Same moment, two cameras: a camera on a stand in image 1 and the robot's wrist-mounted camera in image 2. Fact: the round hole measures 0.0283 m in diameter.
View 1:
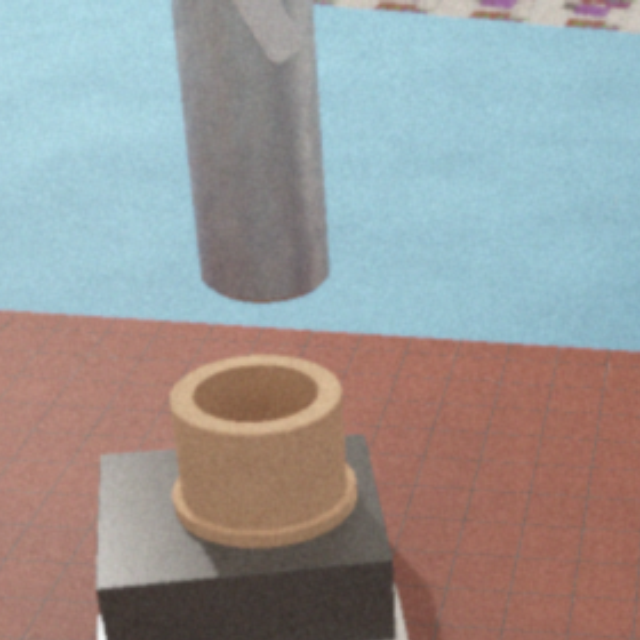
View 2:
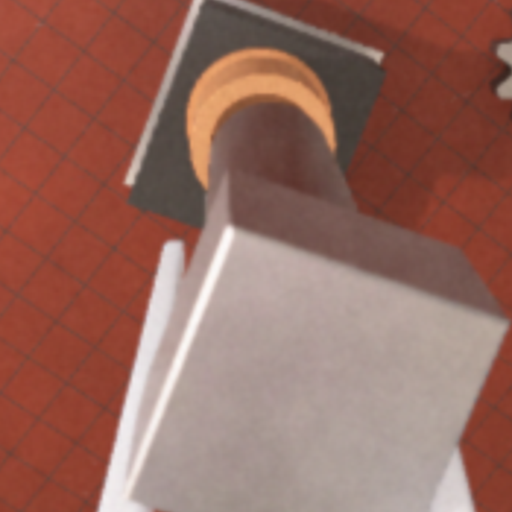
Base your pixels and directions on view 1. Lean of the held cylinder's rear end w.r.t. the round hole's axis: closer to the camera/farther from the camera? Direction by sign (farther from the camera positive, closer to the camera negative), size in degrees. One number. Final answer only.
0.0

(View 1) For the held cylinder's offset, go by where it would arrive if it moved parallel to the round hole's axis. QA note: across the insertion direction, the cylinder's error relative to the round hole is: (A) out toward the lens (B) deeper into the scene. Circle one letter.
B
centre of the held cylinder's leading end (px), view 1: (266, 280)
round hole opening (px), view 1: (256, 392)
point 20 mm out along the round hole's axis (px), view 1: (248, 313)
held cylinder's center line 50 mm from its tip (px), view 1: (247, 55)
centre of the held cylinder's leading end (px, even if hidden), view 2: (269, 159)
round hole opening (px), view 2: (263, 145)
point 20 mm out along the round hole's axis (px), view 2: (268, 169)
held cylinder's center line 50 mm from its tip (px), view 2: (286, 247)
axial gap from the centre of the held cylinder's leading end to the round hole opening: 26.8 mm
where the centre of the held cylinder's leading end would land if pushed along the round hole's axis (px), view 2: (263, 127)
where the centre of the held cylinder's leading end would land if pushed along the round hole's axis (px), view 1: (275, 387)
